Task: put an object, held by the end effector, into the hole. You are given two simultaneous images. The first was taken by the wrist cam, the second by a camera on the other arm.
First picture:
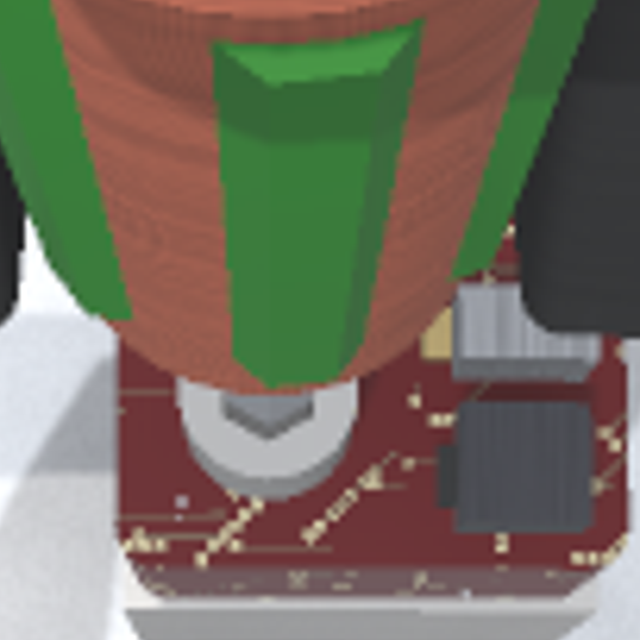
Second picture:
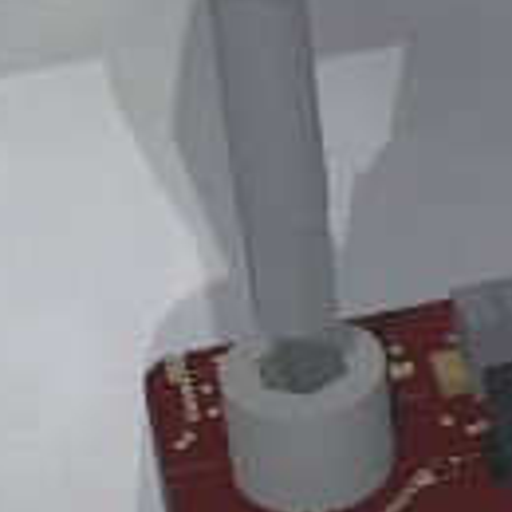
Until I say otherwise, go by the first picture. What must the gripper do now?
It's lined up and straight, so guide it straight in.
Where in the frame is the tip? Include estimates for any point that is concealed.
(269, 378)
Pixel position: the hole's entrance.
(268, 390)
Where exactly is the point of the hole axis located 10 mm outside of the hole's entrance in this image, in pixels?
(268, 359)
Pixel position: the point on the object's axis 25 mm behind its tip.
(269, 282)
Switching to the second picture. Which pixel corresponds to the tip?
(296, 317)
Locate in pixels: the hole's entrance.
(301, 366)
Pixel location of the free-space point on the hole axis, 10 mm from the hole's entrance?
(288, 260)
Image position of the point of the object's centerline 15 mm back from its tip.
(276, 151)
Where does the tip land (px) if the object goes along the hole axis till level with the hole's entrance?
(303, 367)
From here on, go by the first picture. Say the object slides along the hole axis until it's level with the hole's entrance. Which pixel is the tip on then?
(269, 392)
